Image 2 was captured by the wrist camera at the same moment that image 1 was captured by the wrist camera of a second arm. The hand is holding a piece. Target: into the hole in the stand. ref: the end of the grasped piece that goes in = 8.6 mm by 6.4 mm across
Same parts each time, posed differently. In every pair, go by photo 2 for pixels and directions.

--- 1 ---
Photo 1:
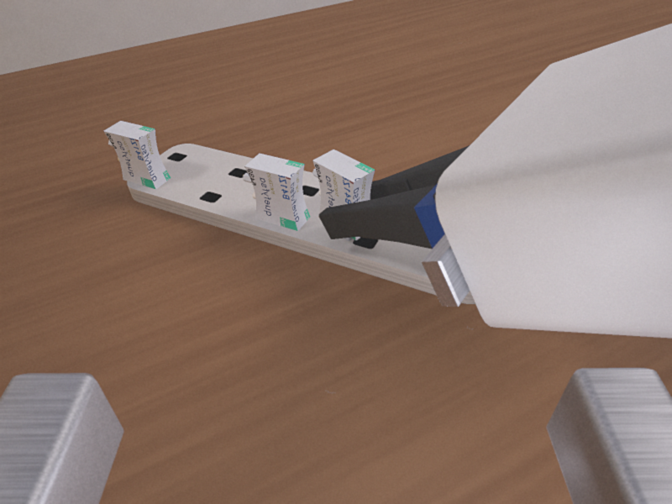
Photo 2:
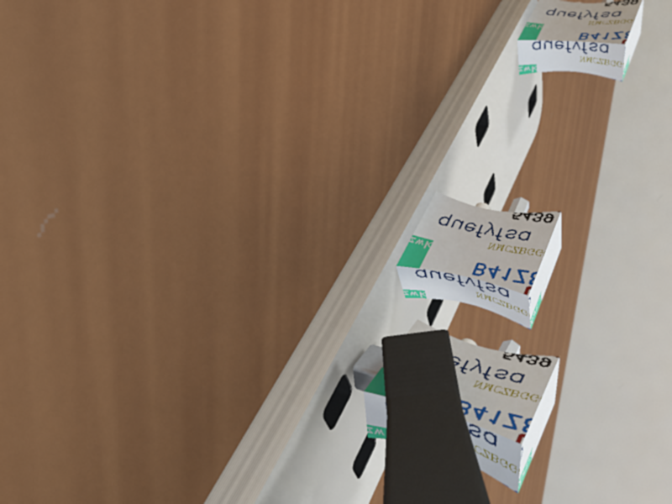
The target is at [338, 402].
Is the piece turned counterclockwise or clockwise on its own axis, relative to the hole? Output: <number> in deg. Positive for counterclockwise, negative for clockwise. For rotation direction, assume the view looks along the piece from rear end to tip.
-19
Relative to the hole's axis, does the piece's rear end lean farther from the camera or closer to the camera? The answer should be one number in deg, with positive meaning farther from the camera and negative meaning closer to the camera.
0
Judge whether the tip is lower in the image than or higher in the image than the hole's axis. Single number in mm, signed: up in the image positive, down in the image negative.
+8
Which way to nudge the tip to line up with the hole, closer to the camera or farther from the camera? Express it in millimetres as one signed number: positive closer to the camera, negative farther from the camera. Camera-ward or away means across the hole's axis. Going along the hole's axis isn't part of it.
+3
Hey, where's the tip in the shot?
[363, 366]
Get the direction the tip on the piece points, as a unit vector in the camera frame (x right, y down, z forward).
[-0.86, -0.19, 0.47]

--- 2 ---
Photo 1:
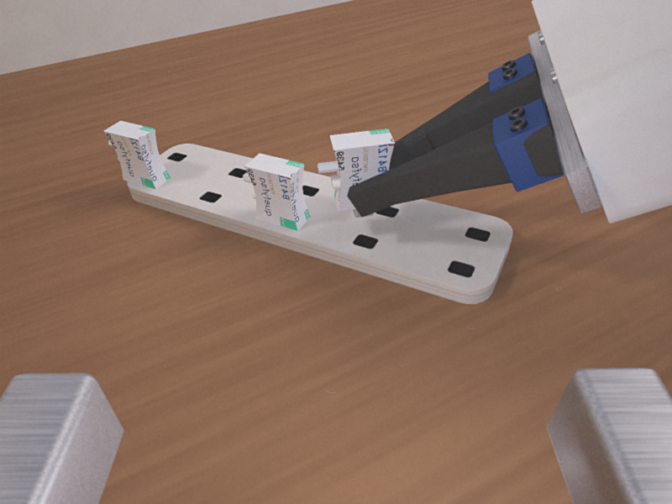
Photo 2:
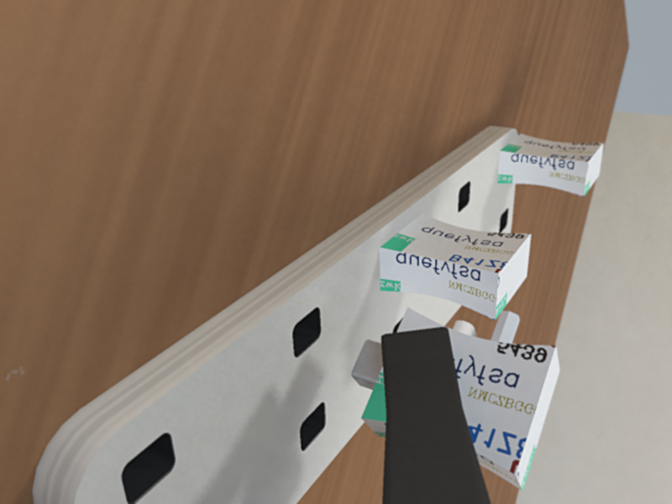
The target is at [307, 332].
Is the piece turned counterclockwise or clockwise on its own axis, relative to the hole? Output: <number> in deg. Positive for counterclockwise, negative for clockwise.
+35
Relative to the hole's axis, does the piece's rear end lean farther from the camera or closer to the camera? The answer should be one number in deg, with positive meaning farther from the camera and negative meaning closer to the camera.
0
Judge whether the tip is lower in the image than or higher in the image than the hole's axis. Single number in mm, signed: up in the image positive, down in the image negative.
-2
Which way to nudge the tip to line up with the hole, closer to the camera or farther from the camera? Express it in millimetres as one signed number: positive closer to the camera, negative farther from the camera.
+7
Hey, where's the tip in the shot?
[362, 362]
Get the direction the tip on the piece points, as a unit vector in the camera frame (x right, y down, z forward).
[-0.85, -0.20, 0.48]

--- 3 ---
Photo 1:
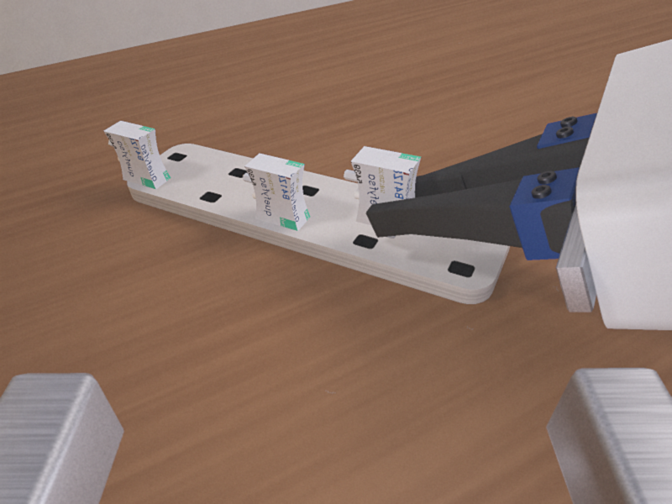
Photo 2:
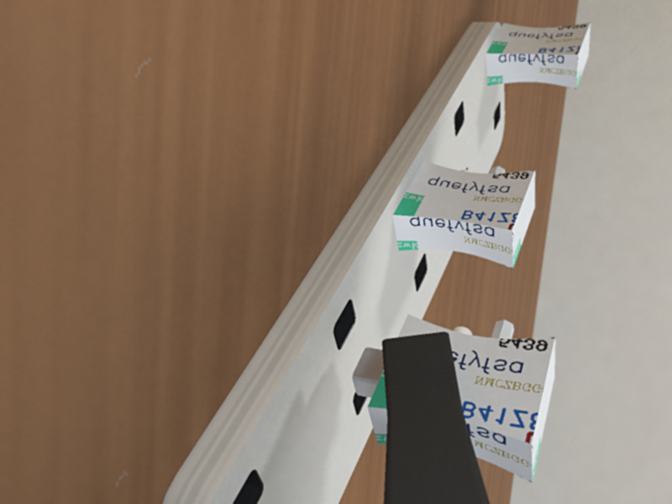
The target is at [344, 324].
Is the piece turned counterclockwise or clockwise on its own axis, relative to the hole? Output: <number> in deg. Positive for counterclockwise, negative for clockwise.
-1
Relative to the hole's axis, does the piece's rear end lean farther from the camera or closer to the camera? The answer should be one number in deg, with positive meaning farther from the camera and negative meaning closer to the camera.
0
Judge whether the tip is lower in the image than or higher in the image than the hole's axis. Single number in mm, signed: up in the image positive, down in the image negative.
-9
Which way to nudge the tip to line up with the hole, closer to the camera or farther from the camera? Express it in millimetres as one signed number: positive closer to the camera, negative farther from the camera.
-6
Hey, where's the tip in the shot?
[361, 370]
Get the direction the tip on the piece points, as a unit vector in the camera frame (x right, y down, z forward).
[-0.90, -0.11, 0.42]

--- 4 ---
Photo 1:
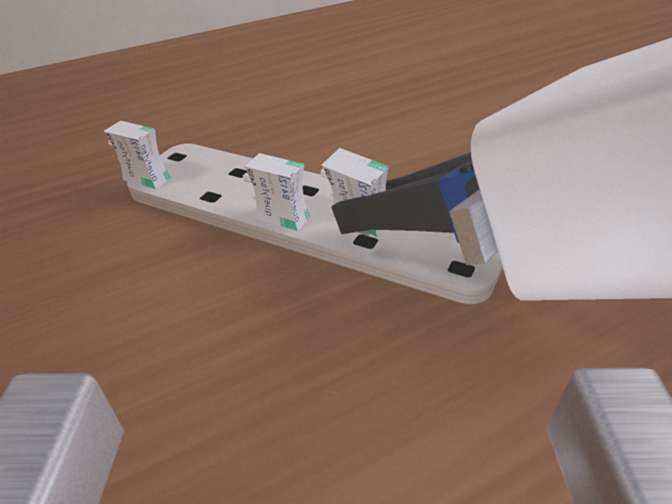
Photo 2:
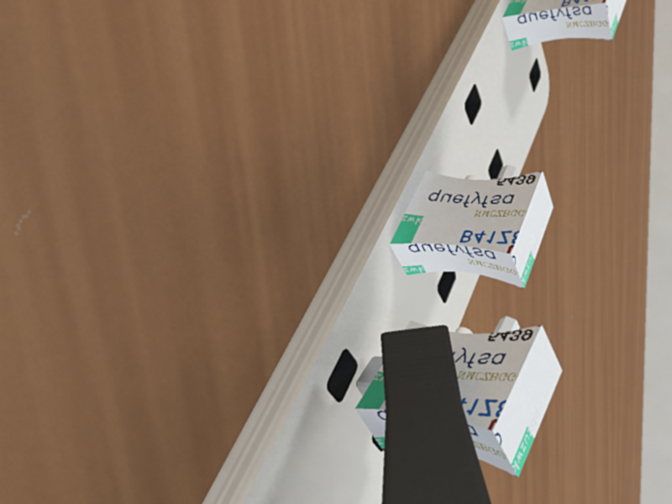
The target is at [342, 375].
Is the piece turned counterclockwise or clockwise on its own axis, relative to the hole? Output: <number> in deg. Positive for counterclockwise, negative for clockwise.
-11
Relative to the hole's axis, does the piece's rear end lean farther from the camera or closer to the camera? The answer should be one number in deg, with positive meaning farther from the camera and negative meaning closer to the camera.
-9
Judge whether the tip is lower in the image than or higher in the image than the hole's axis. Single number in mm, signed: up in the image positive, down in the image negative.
+1
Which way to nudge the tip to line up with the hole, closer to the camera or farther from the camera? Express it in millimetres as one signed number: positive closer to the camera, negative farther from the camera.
+2
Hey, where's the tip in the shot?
[370, 379]
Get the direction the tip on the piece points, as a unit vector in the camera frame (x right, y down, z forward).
[-0.73, 0.04, 0.68]

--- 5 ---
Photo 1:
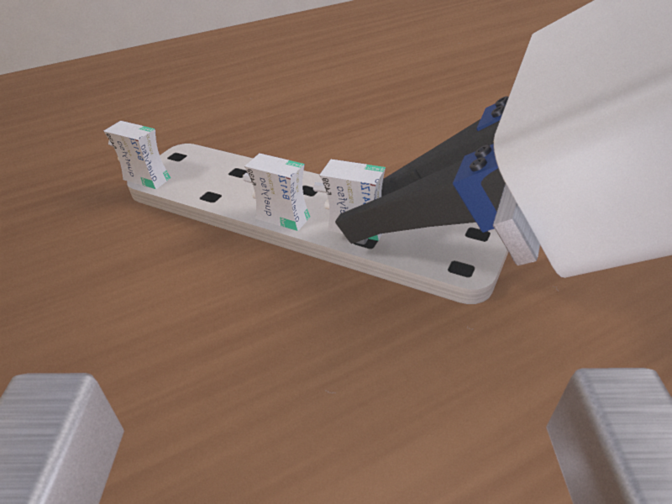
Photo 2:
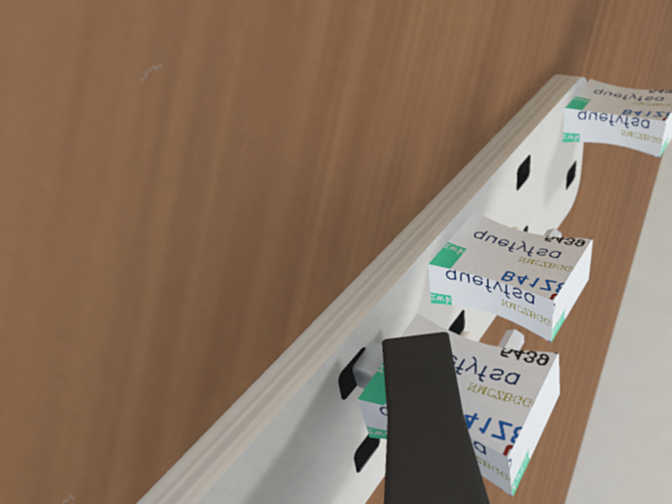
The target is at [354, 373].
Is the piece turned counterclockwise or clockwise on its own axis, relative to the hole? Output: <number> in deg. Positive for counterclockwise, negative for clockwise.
+5
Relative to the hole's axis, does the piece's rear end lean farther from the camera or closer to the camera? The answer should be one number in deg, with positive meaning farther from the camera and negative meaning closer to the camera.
-1
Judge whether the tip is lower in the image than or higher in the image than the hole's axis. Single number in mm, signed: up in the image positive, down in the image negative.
+3
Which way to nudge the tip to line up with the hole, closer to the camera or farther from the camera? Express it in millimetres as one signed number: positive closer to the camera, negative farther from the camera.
+2
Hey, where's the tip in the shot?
[365, 363]
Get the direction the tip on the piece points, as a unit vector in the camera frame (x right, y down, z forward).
[-0.81, -0.20, 0.55]

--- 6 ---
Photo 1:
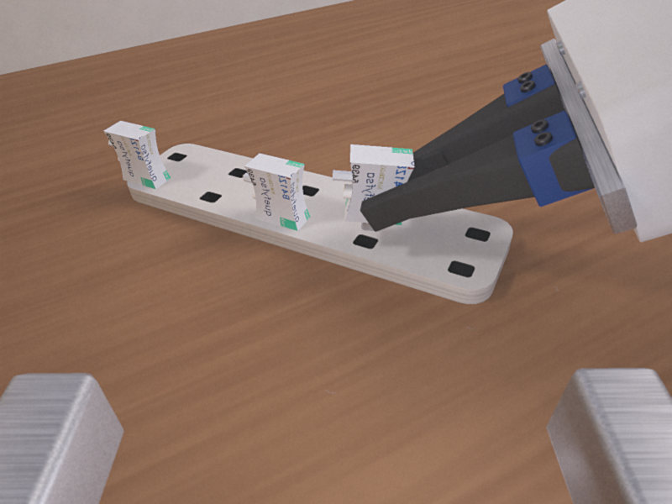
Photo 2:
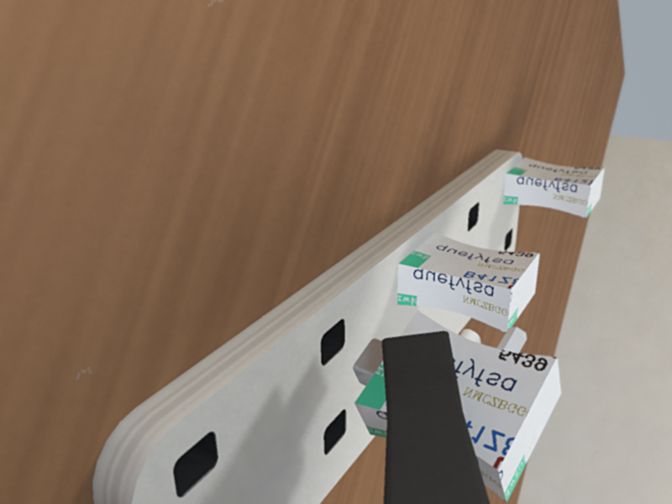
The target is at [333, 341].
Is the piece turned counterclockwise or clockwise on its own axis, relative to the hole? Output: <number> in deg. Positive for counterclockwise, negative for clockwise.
+25
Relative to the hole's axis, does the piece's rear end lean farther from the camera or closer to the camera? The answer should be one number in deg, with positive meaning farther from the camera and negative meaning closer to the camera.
-6
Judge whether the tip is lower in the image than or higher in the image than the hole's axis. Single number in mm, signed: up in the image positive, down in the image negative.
-2
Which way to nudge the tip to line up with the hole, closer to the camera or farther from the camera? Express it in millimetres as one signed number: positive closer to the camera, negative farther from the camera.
-3
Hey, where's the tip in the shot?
[366, 360]
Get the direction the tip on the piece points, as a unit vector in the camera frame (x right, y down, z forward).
[-0.78, -0.24, 0.58]
